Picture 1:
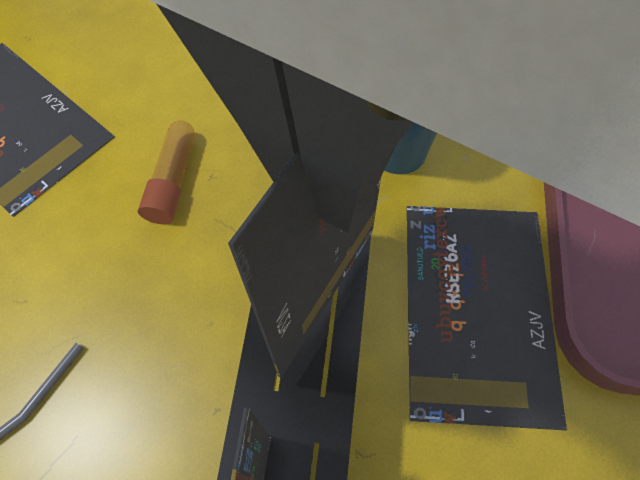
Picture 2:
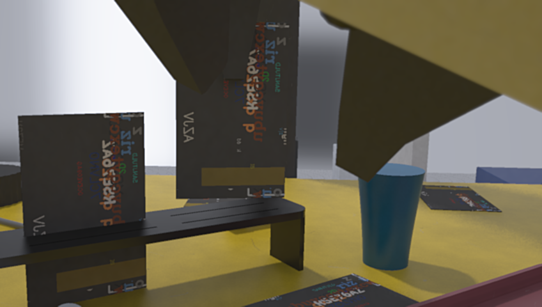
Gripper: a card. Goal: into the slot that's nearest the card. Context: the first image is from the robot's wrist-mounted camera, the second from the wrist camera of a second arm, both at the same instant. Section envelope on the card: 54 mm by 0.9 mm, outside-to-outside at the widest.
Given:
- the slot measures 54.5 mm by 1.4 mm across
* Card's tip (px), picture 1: (328, 300)
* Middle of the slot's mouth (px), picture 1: (333, 309)
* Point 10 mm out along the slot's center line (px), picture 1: (334, 298)
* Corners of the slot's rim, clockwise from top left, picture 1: (340, 234), (344, 235), (325, 394), (320, 393)
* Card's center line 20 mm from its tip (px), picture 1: (328, 274)
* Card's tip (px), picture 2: (230, 198)
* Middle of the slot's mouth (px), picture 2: (232, 215)
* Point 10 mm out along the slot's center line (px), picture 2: (233, 195)
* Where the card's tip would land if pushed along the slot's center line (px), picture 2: (230, 214)
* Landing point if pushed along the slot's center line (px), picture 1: (328, 309)

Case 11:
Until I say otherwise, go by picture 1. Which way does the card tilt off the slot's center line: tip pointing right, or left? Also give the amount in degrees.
1° right

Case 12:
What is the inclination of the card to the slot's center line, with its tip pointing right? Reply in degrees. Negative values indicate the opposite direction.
+1

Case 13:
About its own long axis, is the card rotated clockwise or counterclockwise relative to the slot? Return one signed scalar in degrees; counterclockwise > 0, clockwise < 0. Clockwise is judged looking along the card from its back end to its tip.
-24

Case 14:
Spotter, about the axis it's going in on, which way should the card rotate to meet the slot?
Counterclockwise

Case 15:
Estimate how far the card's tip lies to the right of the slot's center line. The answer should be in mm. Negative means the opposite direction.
-1.7

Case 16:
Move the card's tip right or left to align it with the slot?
Right

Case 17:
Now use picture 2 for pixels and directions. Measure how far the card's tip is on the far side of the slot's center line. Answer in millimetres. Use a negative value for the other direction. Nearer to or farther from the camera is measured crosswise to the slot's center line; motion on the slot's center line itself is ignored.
+1.3

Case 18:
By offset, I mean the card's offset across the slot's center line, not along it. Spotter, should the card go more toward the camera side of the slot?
Yes

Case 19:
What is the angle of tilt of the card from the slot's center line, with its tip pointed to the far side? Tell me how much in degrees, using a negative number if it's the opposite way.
-1

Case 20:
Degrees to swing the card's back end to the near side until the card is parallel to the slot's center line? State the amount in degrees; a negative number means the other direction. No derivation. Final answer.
+1
